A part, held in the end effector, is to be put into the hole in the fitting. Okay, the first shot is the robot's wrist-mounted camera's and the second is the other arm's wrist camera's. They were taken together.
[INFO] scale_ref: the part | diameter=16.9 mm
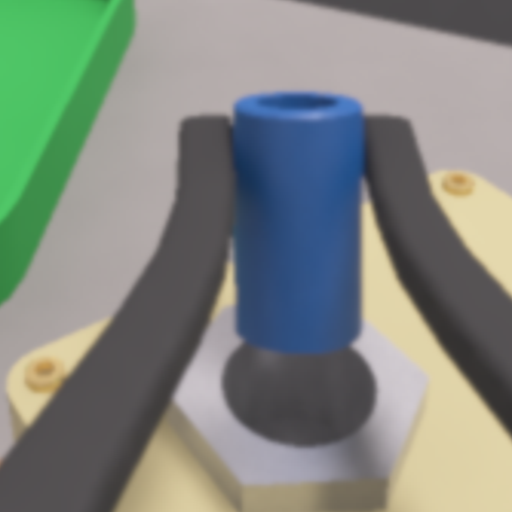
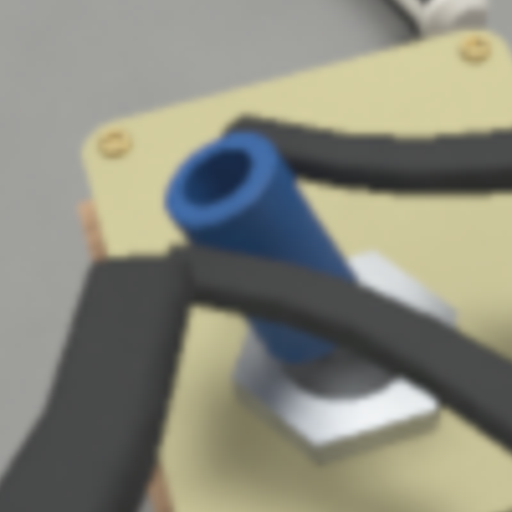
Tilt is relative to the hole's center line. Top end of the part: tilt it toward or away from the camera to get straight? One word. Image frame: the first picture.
toward
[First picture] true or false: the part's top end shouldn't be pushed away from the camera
true
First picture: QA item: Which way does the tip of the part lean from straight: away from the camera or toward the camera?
The tip leans 21° toward the camera.
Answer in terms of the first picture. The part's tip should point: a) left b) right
a
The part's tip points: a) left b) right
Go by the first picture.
b
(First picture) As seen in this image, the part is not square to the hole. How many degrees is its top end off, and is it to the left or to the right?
3 degrees, to the left
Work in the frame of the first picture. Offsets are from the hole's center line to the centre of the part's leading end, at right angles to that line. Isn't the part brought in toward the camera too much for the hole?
No
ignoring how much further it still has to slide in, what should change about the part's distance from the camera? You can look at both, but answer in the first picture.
make it closer
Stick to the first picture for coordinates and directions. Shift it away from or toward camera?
Toward
